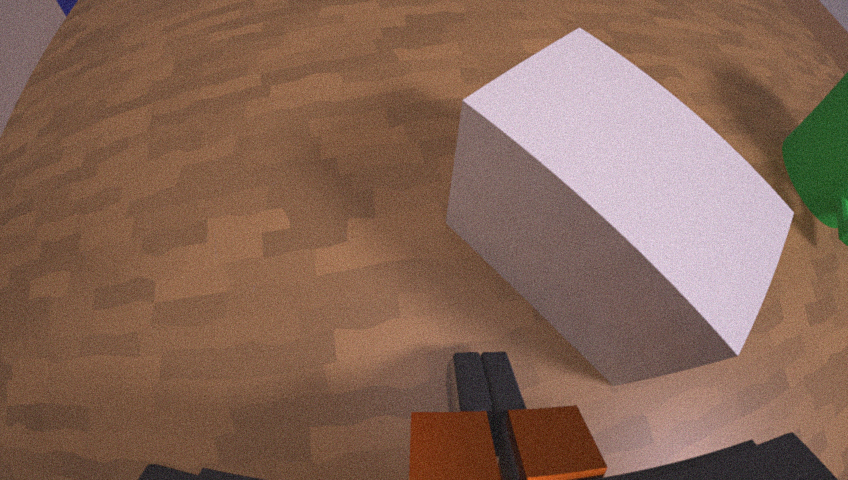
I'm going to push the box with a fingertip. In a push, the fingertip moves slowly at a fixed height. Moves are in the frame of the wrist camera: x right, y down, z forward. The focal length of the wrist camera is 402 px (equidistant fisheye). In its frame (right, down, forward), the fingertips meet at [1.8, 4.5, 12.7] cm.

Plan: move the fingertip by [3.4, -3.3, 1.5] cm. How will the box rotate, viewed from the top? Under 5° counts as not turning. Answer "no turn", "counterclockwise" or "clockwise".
no turn
